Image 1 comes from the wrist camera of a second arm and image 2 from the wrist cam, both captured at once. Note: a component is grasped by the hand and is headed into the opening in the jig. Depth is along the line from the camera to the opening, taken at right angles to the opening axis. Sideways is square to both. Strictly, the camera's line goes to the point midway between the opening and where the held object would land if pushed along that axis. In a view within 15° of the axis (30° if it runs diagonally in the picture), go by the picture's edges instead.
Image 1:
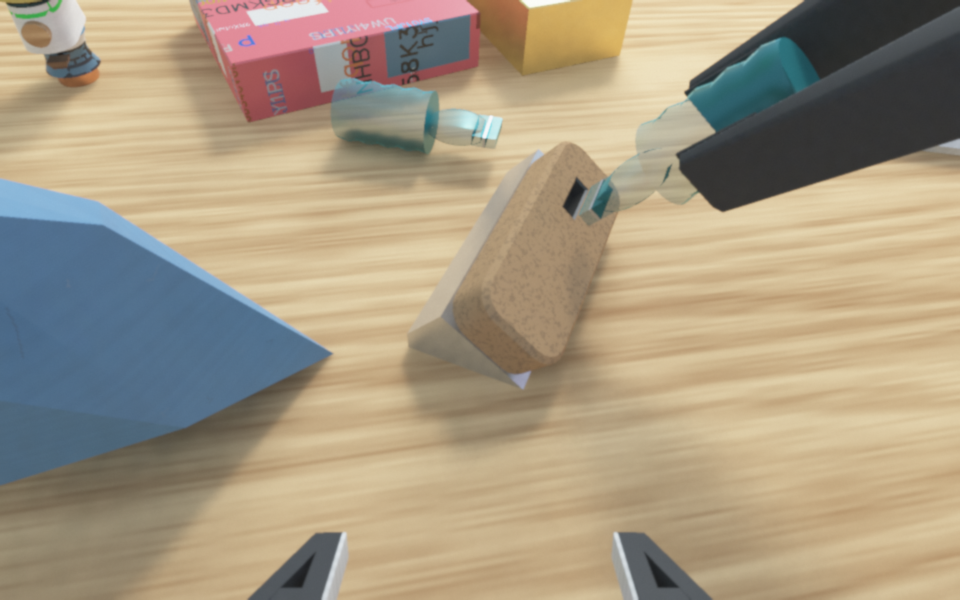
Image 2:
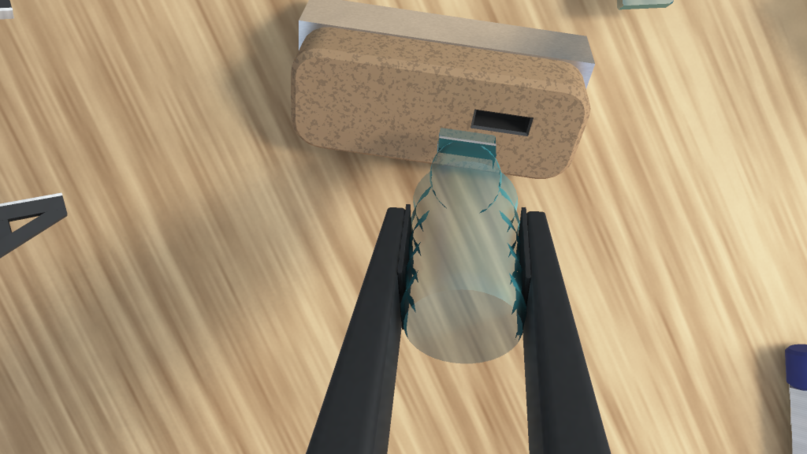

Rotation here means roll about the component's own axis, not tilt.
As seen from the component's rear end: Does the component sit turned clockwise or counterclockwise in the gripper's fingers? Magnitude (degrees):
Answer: 9° clockwise
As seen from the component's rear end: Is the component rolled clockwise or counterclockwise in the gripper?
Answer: clockwise
